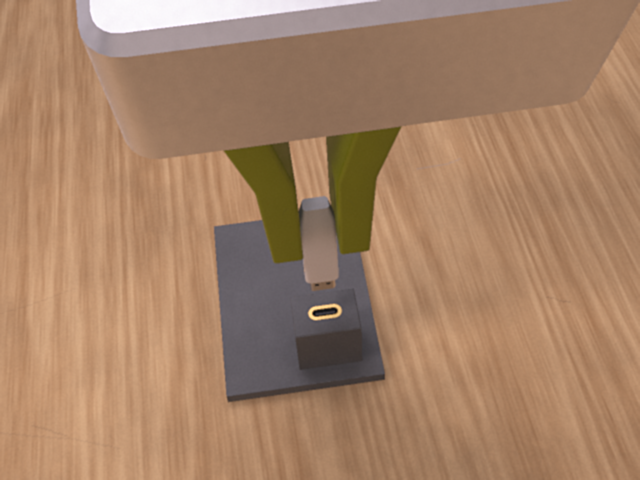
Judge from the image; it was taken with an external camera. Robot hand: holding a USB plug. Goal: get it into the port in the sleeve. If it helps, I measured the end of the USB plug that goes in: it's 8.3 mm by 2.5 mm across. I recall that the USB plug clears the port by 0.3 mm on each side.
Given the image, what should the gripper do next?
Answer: It's lined up and straight, so guide it straight in.
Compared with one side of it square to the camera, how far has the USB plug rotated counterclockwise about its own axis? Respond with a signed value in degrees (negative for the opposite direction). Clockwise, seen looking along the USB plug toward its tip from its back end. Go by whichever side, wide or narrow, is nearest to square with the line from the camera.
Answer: +4
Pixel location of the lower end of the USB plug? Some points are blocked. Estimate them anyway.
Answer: (322, 286)
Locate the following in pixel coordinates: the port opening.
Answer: (325, 312)
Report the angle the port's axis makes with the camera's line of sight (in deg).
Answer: 33°
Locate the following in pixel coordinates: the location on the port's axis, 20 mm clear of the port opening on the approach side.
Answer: (322, 277)
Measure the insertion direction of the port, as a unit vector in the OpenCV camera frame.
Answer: [0.05, 0.61, 0.79]
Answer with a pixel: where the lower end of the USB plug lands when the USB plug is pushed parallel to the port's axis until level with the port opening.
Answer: (324, 312)
